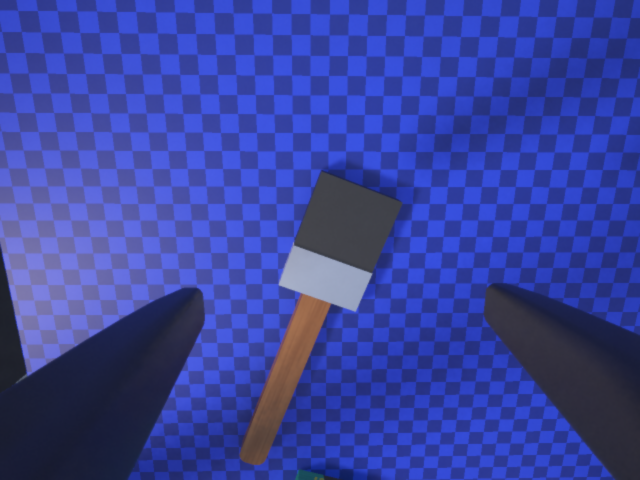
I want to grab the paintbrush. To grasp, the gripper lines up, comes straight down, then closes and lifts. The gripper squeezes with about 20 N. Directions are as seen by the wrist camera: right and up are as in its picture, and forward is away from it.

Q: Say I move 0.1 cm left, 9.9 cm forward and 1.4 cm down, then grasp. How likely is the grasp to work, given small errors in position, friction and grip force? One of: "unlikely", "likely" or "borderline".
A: likely
